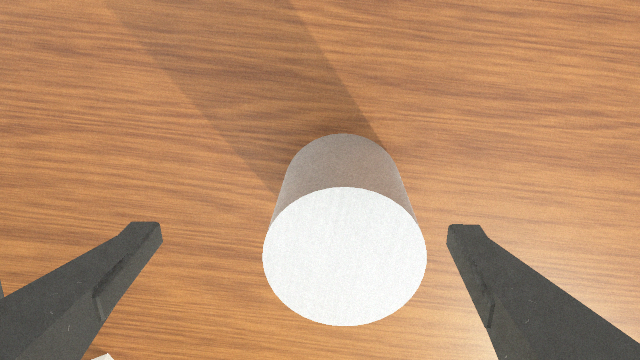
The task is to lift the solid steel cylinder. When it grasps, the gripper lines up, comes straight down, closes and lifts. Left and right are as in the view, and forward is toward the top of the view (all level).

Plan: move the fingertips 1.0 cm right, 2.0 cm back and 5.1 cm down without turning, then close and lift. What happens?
It's held firmly, and lifts cleanly.

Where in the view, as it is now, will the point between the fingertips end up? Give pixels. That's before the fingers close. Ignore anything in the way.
(335, 214)
